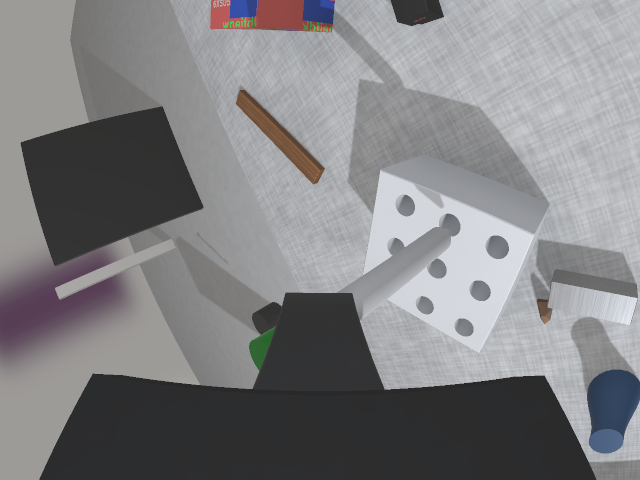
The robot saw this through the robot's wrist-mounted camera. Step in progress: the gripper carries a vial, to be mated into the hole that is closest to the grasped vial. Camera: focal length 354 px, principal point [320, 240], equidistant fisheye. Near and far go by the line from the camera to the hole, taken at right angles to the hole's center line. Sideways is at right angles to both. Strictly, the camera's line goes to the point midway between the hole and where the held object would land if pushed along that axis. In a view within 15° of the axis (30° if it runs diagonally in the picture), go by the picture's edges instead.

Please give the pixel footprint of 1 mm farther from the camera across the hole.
1.8
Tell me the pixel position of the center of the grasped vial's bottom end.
[448, 232]
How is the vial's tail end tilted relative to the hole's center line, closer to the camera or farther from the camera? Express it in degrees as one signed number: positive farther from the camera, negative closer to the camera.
-1
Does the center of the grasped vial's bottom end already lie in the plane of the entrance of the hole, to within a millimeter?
No
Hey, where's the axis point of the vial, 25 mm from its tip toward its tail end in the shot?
[423, 251]
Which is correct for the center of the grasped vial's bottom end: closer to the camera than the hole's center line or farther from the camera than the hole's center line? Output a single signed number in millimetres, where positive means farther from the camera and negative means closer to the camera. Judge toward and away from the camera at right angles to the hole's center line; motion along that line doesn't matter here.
-2
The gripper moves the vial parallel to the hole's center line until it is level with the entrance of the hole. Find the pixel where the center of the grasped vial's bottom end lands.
[455, 225]
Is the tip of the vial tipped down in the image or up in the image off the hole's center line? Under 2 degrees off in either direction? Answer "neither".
neither
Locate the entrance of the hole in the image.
[449, 225]
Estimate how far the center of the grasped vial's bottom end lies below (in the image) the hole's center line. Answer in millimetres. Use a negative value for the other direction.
2
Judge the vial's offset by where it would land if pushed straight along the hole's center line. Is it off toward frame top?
No
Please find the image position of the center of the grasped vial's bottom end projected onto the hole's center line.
[441, 231]
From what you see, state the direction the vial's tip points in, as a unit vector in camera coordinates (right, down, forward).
[0.68, -0.32, 0.66]
